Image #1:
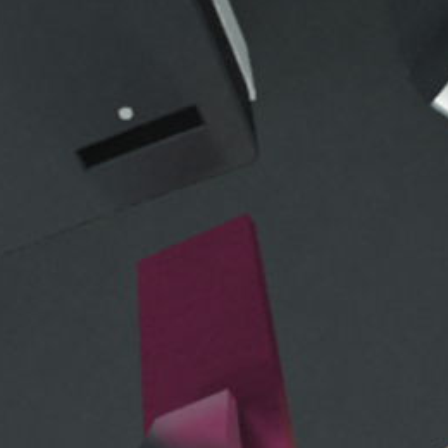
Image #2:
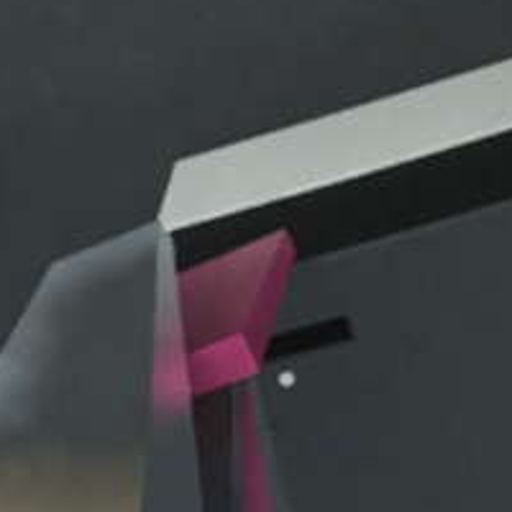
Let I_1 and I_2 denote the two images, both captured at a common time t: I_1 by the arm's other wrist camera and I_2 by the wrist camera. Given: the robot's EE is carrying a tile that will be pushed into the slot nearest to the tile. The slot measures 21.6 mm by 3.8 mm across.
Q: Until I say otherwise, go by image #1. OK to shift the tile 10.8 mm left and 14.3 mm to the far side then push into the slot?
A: No. That move goes the wrong way. Tilt the tile's tail end 6.1 degrees left and 12.6 degrees to the near side, pivoting on its tip. Twist it 7.6 degrees clockwise, as seen from its tail end. Move the tile 10.8 mm left and 14.3 mm to the near side. Then slide it straight in.
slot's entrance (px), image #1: [139, 138]
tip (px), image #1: [194, 242]
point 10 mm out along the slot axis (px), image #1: [134, 167]
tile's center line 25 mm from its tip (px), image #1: [208, 369]
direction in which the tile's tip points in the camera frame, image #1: [-0.10, -0.81, 0.58]
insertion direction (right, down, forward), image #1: [-0.02, -0.66, 0.75]
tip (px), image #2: [216, 271]
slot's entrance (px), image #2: [276, 348]
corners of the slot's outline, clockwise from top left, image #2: [202, 356], [345, 317], [352, 340], [210, 377]
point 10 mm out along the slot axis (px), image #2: [275, 384]
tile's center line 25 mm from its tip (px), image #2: [186, 316]
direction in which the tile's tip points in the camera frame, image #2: [0.20, -0.04, 0.98]
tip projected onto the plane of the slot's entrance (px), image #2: [220, 246]
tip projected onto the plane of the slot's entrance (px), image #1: [195, 216]

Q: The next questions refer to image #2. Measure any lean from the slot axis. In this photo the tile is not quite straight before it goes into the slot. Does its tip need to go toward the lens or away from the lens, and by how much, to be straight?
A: Toward the lens, 13.2°

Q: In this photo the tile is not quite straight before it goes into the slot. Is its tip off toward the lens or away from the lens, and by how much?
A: Away from the lens, 13.2°
